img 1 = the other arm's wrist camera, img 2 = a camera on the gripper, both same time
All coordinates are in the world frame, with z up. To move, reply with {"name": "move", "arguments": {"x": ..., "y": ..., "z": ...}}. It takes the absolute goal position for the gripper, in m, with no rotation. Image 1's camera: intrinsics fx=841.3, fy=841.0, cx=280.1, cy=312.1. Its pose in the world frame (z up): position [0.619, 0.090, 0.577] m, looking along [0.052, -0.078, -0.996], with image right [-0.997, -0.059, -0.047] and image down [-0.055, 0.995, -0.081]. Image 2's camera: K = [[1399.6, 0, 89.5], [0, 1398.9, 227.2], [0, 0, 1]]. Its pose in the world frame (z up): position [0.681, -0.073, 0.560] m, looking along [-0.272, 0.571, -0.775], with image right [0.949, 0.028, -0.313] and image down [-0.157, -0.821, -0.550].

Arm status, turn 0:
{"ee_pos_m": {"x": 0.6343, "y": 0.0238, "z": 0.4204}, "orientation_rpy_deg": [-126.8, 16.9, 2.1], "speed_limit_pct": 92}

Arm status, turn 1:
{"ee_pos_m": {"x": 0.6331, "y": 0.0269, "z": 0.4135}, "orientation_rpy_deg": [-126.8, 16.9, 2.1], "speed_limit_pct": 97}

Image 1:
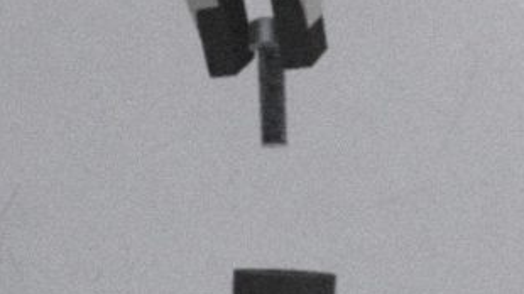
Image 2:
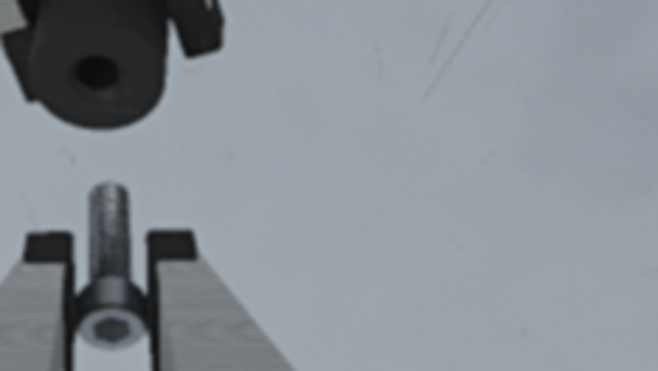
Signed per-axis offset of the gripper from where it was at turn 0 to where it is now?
{"x": -0.0012, "y": 0.0031, "z": -0.0069}

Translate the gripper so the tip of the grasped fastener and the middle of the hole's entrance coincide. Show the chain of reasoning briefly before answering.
Now at {"x": 0.6331, "y": 0.0269, "z": 0.4135}
Move by {"x": -0.0035, "y": 0.0251, "z": -0.0031}
x: 0.6331 - 0.0035 = 0.6296
y: 0.0269 + 0.0251 = 0.0520
z: 0.4135 - 0.0031 = 0.4104
Final answer: {"name": "move", "arguments": {"x": 0.6296, "y": 0.0520, "z": 0.4104}}
